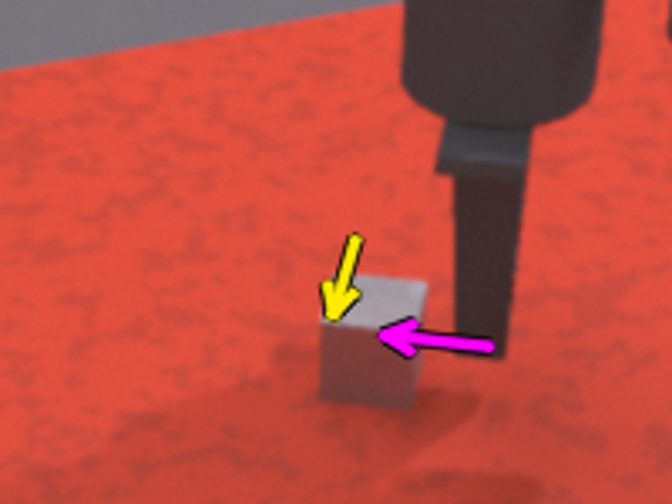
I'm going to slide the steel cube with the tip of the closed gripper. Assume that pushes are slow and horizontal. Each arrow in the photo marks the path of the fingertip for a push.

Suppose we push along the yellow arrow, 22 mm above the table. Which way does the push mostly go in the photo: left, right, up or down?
down

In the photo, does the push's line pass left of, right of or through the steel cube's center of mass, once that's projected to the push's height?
Left of it

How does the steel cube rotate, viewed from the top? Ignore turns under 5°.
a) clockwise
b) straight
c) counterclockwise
c
